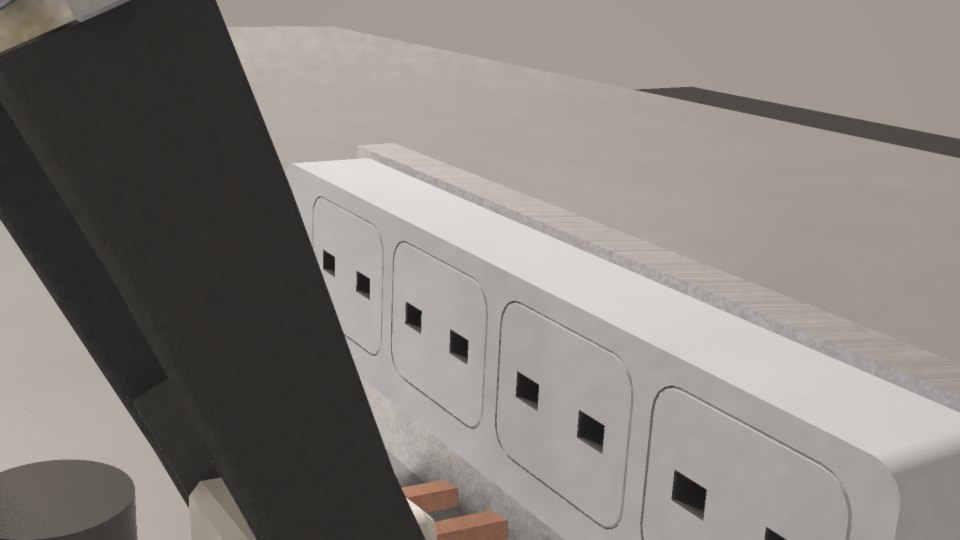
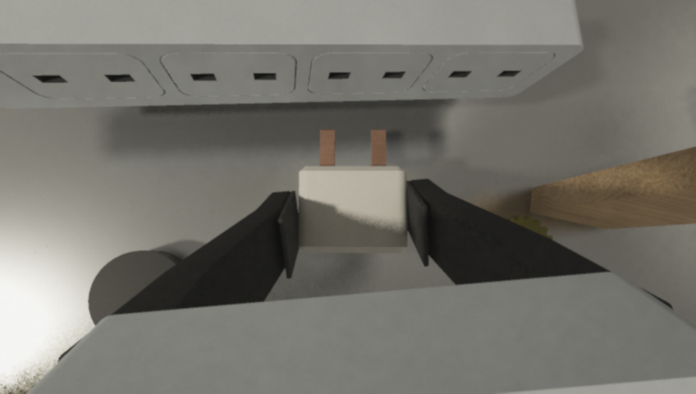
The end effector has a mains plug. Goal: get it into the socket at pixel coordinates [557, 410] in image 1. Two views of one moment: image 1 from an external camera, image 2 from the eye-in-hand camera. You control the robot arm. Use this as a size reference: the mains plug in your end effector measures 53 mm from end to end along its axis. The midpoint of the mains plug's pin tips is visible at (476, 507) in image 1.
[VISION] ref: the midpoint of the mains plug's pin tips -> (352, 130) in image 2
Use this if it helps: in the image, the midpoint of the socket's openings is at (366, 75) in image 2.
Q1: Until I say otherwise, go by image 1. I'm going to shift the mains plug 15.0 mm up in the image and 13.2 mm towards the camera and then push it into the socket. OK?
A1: Not yet. Tilt the mains plug's tail end 3° down in the image and 5° towards the camera, pivoting on its tip. Turn it 10° clockwise, as seen from its tail end. Then make that move, and guide it straight in.

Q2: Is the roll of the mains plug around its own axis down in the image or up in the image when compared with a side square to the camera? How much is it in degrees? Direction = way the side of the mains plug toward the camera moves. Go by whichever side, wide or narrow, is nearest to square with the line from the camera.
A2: down, 22°
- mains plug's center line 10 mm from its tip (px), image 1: (430, 517)
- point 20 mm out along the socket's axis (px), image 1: (472, 429)
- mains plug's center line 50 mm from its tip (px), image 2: (352, 245)
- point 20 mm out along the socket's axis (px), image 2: (371, 124)
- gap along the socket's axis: 16.1 mm
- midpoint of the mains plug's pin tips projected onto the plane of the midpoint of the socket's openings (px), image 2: (349, 95)
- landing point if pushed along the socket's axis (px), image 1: (541, 490)
